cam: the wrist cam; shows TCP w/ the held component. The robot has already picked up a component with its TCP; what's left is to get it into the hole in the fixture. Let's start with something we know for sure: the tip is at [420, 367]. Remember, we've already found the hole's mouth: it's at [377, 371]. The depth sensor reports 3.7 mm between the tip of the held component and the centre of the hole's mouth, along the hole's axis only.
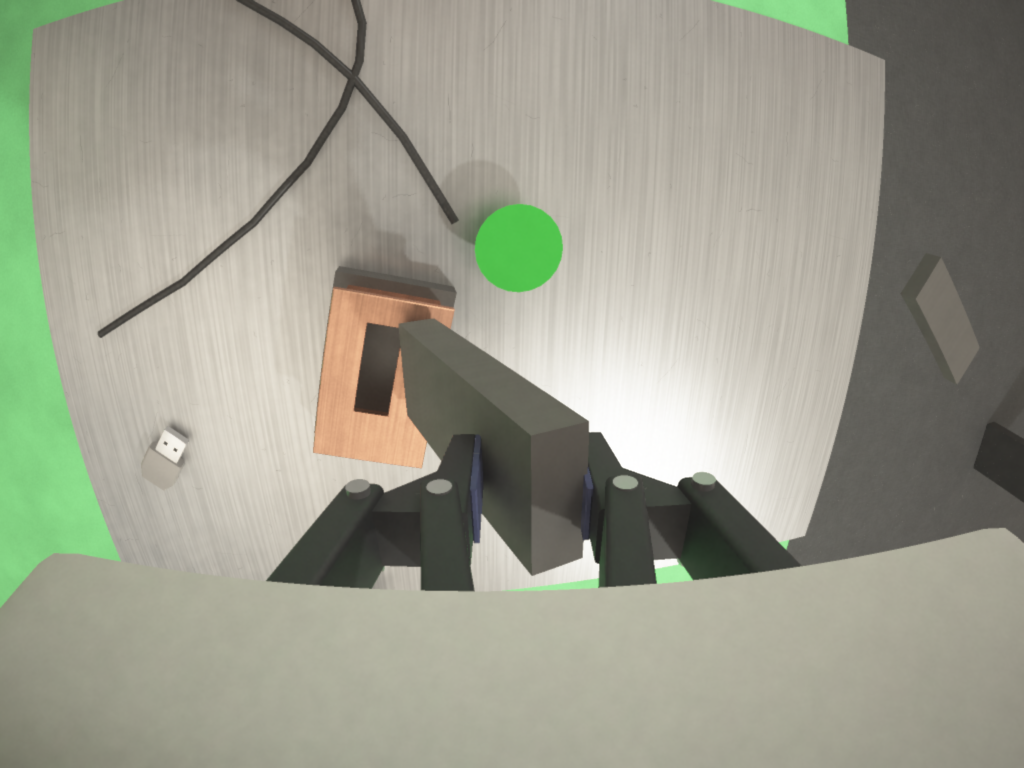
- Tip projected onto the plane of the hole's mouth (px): [419, 364]
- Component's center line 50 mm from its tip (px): [476, 423]
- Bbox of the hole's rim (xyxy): [353, 322, 403, 416]
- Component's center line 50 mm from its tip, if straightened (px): [426, 435]
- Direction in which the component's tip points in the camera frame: [-0.44, -0.31, 0.84]
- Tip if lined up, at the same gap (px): [377, 374]
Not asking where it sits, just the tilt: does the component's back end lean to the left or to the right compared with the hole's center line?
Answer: Right
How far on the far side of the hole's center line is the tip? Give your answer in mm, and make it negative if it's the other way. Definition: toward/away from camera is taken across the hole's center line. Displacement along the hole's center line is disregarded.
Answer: -2.8
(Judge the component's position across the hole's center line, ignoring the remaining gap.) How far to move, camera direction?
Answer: 2.8 mm away from the camera.
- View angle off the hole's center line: 20°
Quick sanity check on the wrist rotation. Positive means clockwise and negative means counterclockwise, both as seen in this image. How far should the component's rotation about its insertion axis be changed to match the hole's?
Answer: 15°
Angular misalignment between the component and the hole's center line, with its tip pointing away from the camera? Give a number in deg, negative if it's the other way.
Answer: 3
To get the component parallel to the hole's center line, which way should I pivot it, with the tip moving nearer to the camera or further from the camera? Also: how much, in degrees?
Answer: Nearer, 3°
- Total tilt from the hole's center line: 15°
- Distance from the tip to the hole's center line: 14.7 mm
